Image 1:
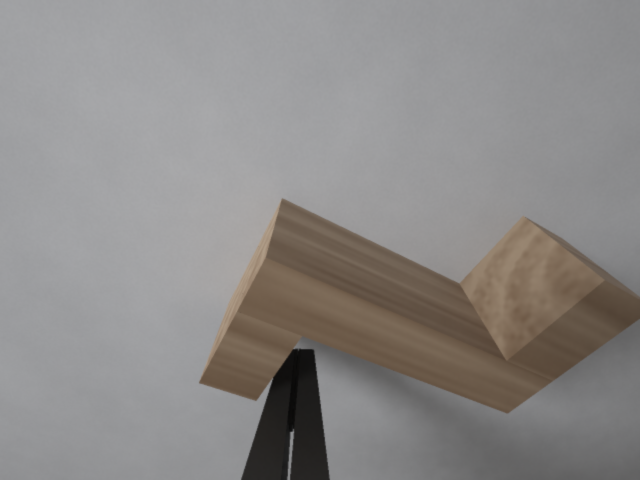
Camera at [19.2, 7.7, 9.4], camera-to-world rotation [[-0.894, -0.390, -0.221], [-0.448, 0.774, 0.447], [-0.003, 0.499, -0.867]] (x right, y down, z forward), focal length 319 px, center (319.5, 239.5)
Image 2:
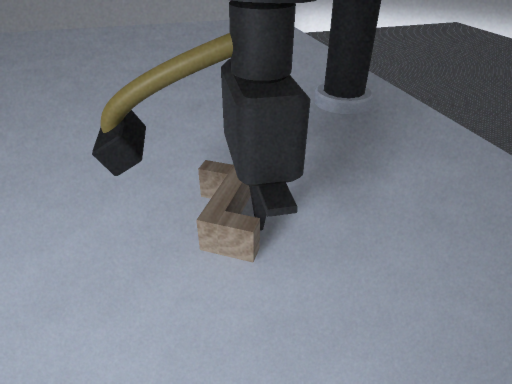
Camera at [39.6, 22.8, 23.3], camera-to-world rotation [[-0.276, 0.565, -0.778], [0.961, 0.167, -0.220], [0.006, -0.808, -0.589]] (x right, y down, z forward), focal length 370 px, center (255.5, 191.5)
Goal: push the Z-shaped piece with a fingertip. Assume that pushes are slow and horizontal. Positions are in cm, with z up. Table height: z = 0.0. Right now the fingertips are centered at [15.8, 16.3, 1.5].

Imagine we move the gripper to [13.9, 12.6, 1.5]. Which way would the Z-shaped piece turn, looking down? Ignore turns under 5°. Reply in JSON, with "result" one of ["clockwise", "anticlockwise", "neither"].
{"result": "neither"}

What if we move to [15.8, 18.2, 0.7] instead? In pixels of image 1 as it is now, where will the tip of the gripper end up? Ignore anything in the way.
[280, 365]

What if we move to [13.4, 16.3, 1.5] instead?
[354, 371]

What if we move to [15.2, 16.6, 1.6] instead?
[310, 365]

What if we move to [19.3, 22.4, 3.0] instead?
[144, 454]
